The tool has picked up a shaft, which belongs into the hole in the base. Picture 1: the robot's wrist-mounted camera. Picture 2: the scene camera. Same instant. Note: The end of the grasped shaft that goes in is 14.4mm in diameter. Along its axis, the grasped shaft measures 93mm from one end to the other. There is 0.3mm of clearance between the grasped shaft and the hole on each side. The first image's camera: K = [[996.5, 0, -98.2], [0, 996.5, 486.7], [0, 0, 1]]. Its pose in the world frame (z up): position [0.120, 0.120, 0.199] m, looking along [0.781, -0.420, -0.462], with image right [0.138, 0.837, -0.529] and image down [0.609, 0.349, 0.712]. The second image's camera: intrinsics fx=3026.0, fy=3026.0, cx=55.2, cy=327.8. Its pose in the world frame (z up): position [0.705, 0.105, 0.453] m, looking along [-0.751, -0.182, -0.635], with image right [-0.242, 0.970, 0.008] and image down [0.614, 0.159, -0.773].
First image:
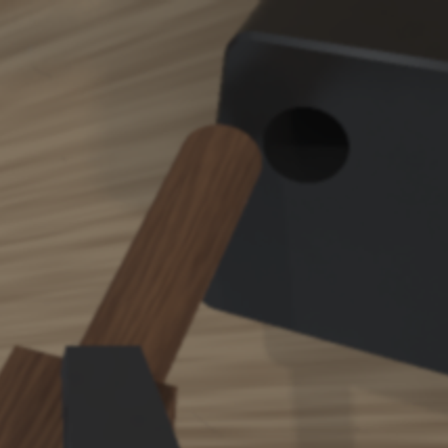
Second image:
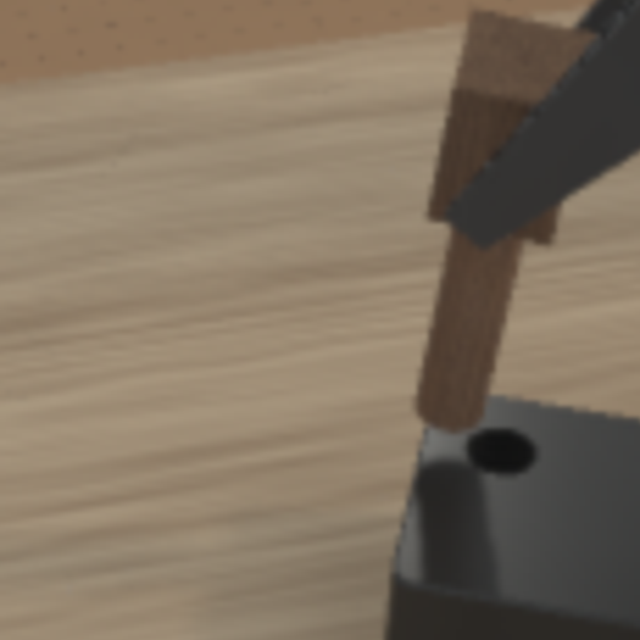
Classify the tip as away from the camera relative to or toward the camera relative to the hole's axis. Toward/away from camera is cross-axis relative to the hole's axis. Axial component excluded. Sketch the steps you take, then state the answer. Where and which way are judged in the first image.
The first image: tip at [220, 159], hole at [304, 146]
The second image: tip at [449, 407], hole at [501, 451]
Let g be the gap along the axis, d the offset away from the first image's camera, and s the offset to the right in the first image
s ≈ -11.1 mm
In the first image it looks 8.0 mm out along the axis: 0.58 g + 0.81 d + 0.04 s = 8.0
In the second image it looks 7.4 mm out along the axis: 0.75 g - 0.61 d - 0.26 s = 7.4
Solving: g = 9.2 mm, d = 3.9 mm
Answer: Away
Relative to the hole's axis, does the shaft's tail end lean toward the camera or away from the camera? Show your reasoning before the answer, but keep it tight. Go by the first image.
Tip at [220, 159]
30 mm back along its center line: [163, 278]
If it were straight, that would be at [150, 263]
The difference has a component of 7.1 px away from the camera
At about 4.59 px/mm, that's 7.1 / 4.59 = 1.5 mm
Its tail end leans asin(1.5 / 30) = 3° that way, so its tip points toward the camera
Answer: Away
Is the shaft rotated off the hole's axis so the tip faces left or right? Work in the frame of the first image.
Left
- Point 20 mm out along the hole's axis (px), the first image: [263, 212]
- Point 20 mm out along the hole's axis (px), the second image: [511, 377]
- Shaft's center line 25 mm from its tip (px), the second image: [468, 321]
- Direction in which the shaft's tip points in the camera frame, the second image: [-0.06, 0.70, 0.71]
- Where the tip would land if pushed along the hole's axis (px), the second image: [445, 440]
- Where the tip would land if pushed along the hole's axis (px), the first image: [239, 131]
